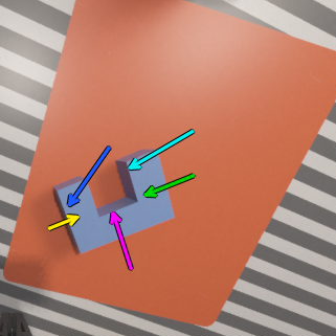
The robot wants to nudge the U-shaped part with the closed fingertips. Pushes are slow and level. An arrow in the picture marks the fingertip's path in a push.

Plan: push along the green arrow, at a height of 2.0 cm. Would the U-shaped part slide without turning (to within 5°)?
Yes
